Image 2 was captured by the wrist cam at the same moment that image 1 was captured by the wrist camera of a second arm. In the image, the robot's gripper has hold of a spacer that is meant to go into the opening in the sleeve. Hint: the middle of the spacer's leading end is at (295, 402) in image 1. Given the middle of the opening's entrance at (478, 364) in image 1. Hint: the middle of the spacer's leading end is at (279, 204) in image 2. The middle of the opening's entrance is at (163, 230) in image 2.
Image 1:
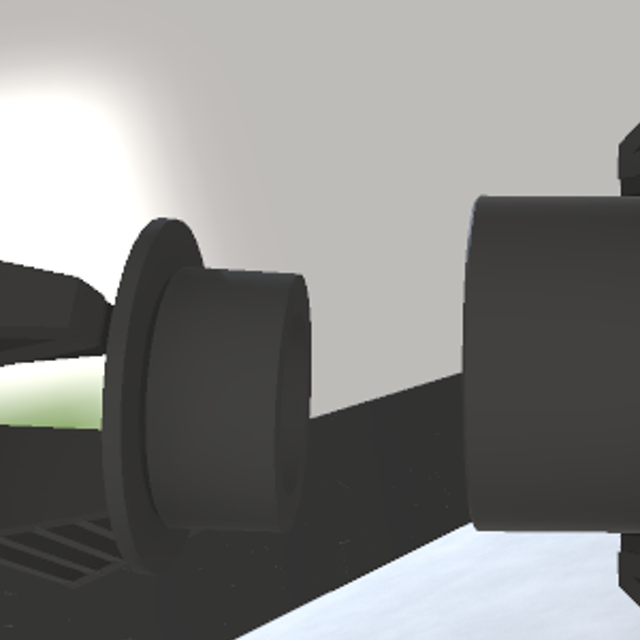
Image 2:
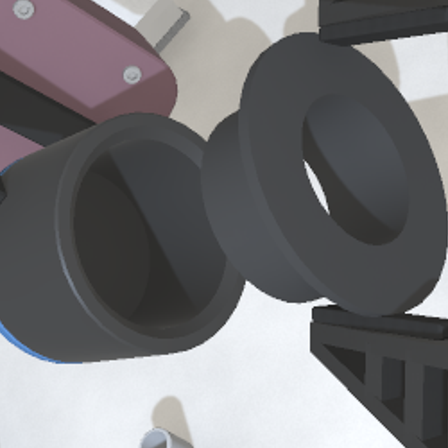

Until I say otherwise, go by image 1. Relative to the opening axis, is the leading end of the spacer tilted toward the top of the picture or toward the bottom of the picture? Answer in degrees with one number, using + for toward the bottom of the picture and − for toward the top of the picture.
3
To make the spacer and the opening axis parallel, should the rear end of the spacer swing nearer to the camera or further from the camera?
further
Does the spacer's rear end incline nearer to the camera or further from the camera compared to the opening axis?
nearer
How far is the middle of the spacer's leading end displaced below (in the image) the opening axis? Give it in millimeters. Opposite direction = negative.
5.4
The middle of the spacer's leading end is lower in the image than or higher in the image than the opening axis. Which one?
lower
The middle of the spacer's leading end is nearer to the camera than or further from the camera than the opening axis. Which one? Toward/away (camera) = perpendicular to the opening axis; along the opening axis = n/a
nearer
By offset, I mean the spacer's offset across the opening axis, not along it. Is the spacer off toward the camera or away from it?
toward
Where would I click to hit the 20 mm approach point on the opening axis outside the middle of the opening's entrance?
(333, 363)
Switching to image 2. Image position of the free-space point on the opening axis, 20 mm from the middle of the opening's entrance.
(236, 210)
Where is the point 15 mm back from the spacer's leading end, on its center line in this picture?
(345, 174)
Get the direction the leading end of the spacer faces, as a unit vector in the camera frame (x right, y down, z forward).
[-0.68, 0.32, 0.66]
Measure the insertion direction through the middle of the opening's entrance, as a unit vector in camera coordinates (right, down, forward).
[-0.70, 0.19, 0.69]
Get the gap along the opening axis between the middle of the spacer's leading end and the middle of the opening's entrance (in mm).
24.5 mm
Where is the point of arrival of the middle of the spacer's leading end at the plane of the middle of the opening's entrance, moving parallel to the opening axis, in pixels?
(187, 228)
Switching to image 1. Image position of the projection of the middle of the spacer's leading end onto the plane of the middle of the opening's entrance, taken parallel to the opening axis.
(476, 404)
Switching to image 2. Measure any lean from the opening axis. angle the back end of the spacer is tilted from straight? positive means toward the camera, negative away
-2°
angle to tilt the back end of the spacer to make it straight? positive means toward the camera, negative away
+2°
